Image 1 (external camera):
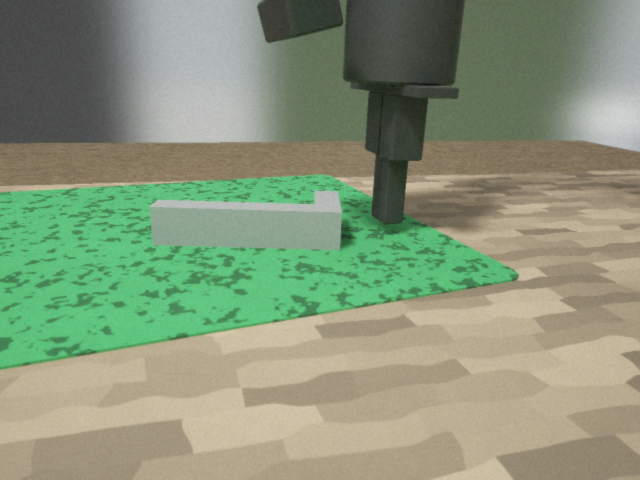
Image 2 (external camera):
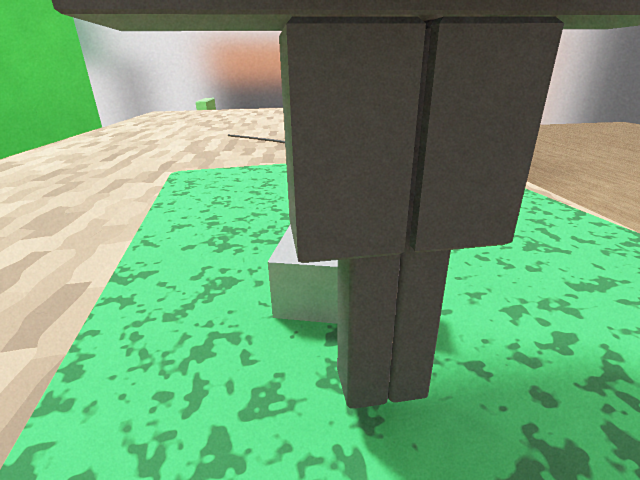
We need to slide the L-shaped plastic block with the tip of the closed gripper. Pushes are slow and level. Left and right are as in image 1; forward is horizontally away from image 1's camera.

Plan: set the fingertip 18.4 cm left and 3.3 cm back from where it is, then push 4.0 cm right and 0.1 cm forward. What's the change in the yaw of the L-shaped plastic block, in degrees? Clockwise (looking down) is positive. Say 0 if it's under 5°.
0
